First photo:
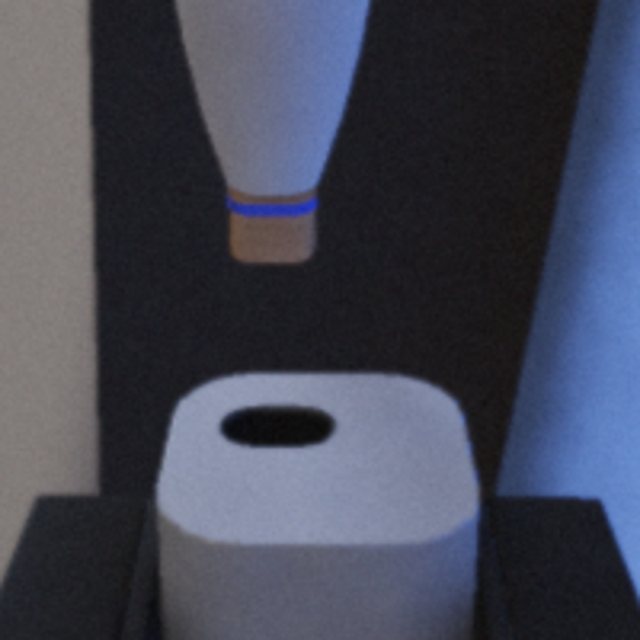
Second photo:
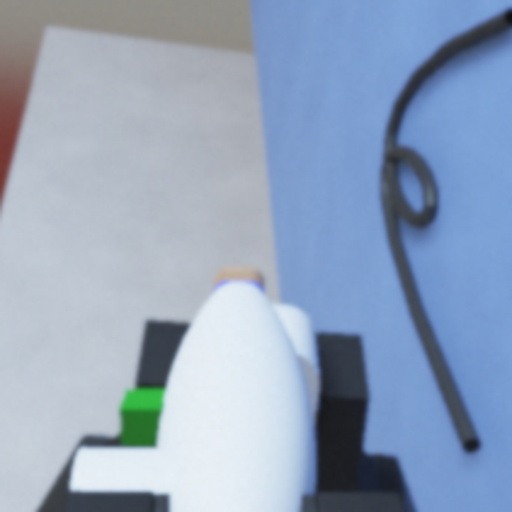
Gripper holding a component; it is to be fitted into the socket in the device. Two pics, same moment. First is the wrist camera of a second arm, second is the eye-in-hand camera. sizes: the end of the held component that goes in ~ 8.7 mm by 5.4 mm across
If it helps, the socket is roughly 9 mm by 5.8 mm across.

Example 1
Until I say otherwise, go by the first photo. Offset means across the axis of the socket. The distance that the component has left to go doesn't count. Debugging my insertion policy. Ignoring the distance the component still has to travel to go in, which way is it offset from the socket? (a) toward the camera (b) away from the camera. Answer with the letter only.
b

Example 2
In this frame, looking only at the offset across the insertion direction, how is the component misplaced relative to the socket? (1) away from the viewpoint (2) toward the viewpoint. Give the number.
1
